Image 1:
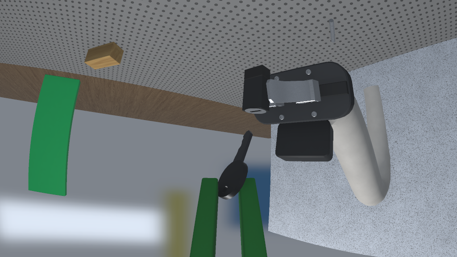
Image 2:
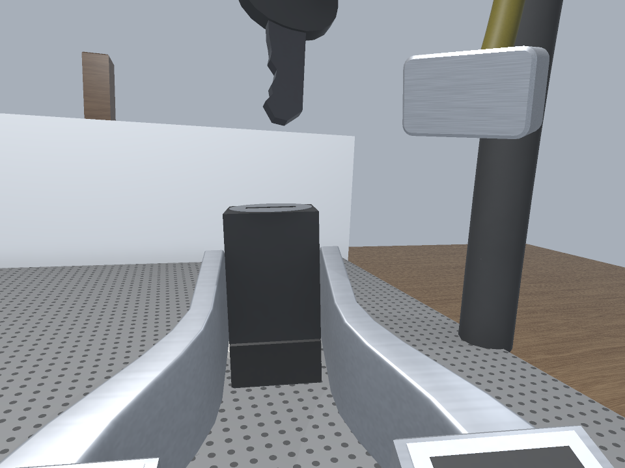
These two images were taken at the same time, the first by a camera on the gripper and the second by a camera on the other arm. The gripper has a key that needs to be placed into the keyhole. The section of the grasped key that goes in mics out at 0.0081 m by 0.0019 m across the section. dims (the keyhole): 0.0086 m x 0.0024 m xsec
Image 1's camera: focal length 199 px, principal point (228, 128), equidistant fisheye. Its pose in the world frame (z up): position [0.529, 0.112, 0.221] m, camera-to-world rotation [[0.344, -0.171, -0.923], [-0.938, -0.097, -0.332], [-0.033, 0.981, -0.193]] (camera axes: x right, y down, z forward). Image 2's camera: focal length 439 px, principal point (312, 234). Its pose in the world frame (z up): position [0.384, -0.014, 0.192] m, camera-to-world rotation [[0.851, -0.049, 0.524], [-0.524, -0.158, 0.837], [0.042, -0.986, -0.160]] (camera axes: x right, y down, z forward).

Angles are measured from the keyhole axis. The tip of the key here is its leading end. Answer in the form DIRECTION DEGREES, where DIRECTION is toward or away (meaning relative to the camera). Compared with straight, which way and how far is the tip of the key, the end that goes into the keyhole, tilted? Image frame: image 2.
toward 29
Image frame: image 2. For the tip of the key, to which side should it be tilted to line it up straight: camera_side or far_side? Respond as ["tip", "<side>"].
["tip", "far_side"]
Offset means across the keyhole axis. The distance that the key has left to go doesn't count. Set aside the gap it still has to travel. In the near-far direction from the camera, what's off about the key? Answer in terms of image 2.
It's too far from the camera.
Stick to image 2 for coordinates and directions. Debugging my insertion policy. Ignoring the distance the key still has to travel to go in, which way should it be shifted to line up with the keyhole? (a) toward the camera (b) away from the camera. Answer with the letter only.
a
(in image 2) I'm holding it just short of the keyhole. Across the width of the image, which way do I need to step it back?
To the left.
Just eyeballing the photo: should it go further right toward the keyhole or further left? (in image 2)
It should go further left.
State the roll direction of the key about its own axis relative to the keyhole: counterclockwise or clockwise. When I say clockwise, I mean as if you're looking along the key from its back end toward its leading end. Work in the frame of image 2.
Counterclockwise
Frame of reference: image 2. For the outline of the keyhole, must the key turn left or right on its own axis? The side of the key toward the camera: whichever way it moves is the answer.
Left
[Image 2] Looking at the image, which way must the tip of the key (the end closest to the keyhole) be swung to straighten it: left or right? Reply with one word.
right
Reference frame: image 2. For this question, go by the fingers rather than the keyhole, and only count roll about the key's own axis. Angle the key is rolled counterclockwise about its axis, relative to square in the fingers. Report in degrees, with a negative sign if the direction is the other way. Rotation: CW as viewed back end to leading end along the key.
-35
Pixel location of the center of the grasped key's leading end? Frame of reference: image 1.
(248, 131)
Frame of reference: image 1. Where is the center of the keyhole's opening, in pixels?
(255, 111)
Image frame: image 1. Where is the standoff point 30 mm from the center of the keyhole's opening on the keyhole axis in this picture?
(252, 157)
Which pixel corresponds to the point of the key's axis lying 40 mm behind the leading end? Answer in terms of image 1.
(226, 192)
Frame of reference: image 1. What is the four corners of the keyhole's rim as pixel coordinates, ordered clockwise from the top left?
(249, 111), (259, 110), (261, 110), (251, 112)
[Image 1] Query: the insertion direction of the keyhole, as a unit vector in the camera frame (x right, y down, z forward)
[0.08, -0.98, 0.16]
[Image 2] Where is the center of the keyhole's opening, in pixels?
(270, 207)
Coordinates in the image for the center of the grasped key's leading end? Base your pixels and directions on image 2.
(279, 121)
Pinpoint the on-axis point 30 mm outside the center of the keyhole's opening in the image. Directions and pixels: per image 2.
(264, 21)
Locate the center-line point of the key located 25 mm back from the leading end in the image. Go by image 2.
(286, 17)
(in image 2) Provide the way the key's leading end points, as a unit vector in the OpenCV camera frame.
[-0.03, 0.94, -0.34]
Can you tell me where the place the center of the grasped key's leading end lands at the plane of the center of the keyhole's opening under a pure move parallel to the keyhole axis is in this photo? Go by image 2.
(282, 202)
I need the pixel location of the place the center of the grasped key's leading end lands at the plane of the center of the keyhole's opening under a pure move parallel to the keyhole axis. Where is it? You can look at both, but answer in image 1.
(250, 107)
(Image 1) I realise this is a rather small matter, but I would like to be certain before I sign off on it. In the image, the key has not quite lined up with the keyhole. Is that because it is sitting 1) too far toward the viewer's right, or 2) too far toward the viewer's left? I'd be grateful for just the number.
2
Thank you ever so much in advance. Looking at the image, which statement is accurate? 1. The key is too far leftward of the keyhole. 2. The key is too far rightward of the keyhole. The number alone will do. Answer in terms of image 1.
1
